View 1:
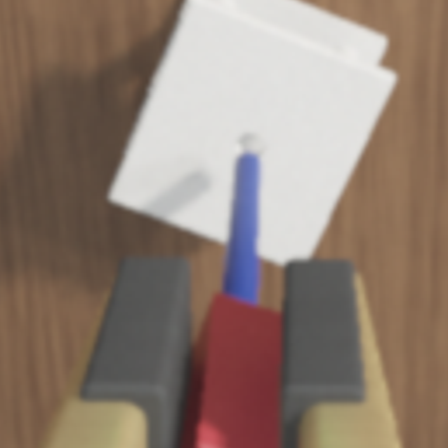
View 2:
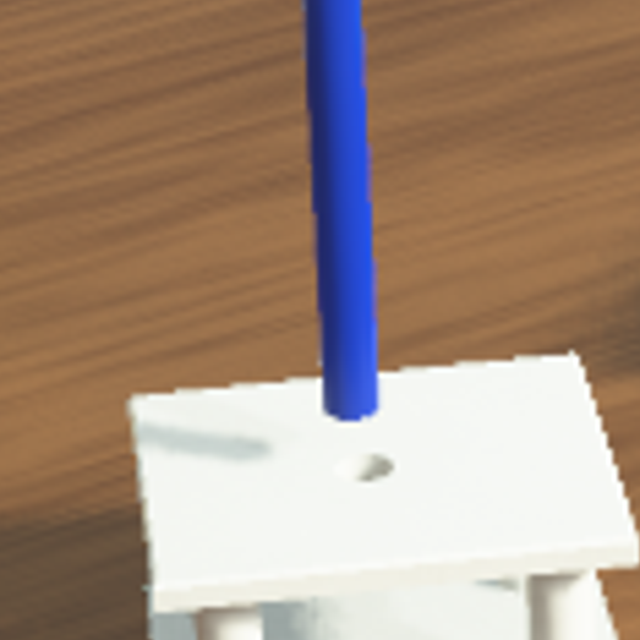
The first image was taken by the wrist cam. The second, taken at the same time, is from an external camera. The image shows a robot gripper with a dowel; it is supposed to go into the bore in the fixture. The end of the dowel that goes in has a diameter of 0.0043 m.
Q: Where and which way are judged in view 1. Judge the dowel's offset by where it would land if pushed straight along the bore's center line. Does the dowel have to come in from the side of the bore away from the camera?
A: Yes
